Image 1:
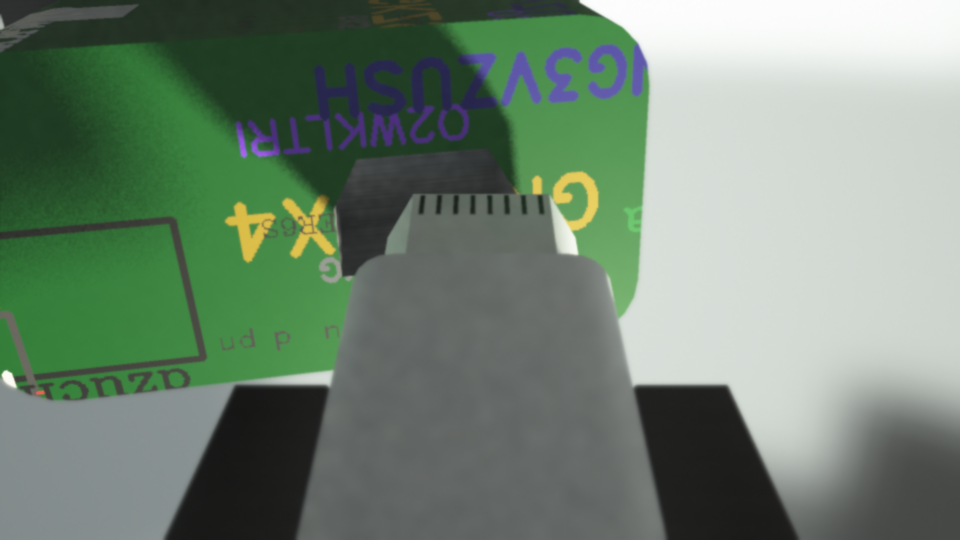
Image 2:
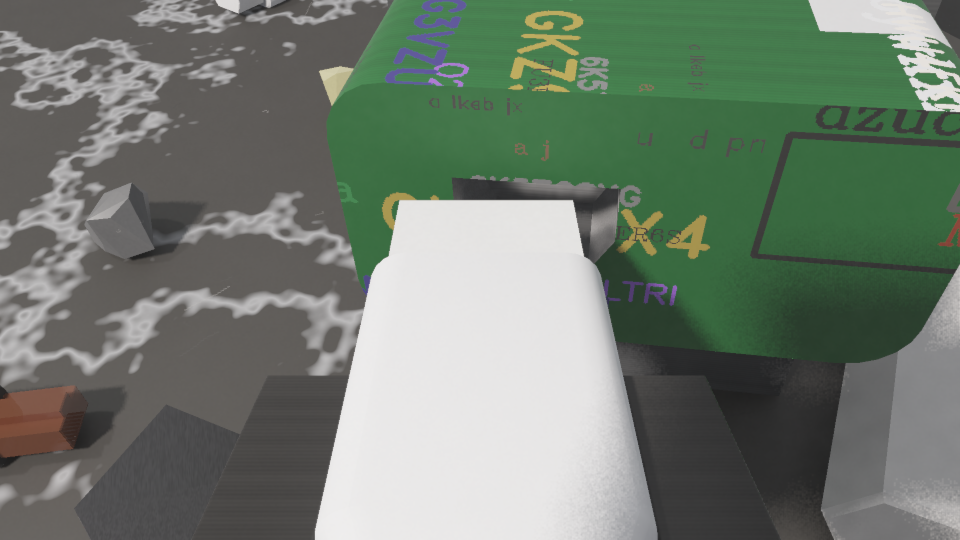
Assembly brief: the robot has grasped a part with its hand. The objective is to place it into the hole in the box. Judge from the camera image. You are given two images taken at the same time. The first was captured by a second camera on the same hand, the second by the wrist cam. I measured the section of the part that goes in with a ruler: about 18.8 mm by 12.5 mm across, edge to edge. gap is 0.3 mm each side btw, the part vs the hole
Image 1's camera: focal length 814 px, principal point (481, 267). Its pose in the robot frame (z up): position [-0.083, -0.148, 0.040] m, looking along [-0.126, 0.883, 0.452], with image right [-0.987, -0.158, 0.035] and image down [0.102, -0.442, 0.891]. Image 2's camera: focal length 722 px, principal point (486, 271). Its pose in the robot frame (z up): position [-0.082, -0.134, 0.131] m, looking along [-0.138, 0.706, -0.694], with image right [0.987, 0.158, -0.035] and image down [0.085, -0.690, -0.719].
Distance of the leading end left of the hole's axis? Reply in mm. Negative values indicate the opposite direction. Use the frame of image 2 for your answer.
+5.0
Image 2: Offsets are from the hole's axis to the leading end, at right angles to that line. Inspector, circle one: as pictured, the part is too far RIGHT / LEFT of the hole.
Left
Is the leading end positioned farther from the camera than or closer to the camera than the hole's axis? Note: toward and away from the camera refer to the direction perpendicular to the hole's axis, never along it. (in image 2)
closer
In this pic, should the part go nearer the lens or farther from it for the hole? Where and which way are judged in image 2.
Farther
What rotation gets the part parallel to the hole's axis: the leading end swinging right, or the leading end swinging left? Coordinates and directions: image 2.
right
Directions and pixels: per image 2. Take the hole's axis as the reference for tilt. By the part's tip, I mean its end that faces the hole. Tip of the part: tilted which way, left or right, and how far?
8° to the left
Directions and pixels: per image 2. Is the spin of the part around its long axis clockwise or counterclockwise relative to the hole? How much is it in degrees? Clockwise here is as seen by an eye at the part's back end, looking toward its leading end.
clockwise, 1 deg
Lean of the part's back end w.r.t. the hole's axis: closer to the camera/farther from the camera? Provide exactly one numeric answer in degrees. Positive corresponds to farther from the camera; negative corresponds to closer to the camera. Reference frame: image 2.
-10
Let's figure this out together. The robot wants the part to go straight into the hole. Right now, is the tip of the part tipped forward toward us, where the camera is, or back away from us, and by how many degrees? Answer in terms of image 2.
Back away from us, 10 degrees.
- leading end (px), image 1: (481, 246)
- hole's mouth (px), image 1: (427, 212)
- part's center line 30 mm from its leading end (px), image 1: (481, 480)
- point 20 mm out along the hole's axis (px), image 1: (450, 302)
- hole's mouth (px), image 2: (534, 227)
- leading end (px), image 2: (486, 247)
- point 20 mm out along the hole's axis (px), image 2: (512, 355)
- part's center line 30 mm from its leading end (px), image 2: (486, 454)
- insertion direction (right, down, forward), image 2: [0.16, -0.69, 0.71]
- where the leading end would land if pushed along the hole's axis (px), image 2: (494, 213)
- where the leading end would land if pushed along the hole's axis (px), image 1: (472, 222)
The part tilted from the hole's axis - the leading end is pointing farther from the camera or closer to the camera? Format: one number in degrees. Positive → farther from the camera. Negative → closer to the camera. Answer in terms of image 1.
-6
